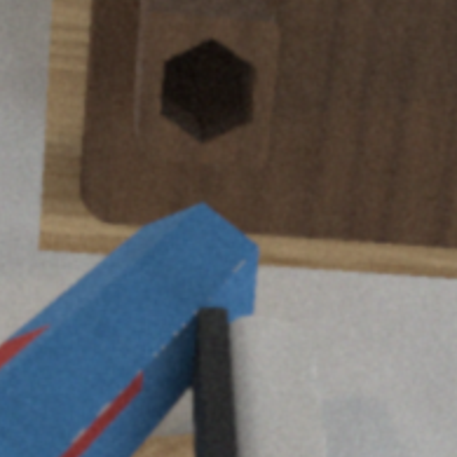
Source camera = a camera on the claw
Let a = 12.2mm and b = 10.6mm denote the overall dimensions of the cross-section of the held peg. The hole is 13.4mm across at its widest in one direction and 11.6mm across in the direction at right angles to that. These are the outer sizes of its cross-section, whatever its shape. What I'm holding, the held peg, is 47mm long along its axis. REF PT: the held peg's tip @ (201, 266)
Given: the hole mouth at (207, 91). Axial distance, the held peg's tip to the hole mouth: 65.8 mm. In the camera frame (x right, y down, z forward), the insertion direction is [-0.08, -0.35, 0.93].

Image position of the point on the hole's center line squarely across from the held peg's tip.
(253, 241)
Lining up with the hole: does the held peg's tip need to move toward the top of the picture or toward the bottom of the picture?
Up
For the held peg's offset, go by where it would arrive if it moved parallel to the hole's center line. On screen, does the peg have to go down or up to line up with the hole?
Up
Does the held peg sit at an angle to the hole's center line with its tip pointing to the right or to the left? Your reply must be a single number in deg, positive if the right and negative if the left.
22
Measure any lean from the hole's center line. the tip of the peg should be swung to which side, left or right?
left
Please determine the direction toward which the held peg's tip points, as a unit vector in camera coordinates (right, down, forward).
[0.29, -0.36, 0.89]
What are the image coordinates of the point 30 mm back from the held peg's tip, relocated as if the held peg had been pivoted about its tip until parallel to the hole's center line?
(225, 397)
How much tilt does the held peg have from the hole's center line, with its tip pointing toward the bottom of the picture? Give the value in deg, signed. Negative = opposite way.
-1
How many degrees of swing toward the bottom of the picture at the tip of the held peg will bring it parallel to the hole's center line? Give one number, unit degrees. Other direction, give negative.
1
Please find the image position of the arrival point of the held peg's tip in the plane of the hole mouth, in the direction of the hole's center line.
(171, 109)
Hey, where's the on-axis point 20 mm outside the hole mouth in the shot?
(218, 126)
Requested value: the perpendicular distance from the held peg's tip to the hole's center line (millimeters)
5.1 mm
